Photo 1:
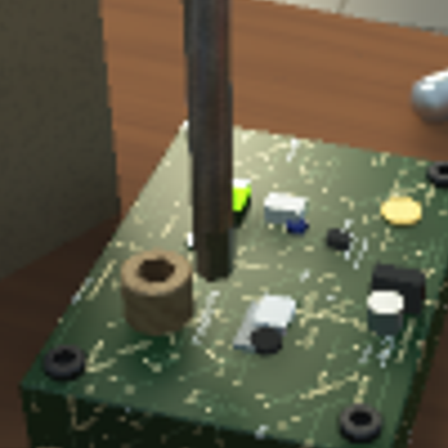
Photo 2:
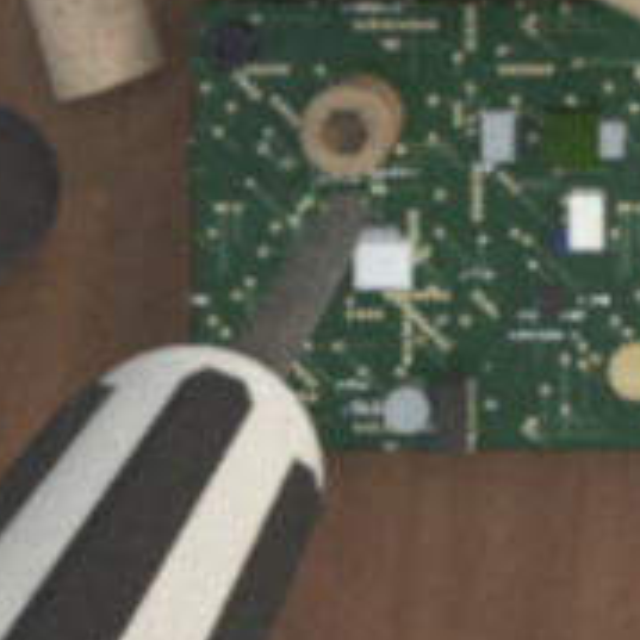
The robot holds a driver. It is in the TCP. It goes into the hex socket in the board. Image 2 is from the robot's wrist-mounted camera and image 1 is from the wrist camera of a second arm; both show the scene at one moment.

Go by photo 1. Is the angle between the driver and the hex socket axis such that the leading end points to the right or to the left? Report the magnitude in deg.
Left, 1 degree
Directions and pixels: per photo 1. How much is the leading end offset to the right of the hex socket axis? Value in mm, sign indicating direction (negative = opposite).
9.4
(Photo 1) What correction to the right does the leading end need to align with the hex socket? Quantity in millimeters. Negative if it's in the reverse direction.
-9.4
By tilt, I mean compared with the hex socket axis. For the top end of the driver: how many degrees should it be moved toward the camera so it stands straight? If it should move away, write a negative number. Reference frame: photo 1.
+2°
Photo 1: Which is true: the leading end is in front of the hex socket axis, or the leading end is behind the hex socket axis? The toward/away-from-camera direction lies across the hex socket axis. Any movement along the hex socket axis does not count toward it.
In front
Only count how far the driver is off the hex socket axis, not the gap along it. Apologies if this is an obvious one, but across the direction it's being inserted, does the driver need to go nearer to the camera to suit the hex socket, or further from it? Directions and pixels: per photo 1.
further
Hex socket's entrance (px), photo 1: [155, 270]
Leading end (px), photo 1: [215, 271]
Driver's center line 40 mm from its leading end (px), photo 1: [207, 48]
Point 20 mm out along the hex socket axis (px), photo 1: [147, 169]
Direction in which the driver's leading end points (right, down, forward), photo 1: [-0.03, 0.79, 0.61]
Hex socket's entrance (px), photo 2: [344, 133]
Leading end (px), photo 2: [346, 214]
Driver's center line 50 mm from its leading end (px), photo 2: [265, 350]
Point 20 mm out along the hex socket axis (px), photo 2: [310, 173]
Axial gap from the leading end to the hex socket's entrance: 1.7 mm
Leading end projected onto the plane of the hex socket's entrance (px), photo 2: [348, 211]
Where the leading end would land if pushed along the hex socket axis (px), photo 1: [215, 279]
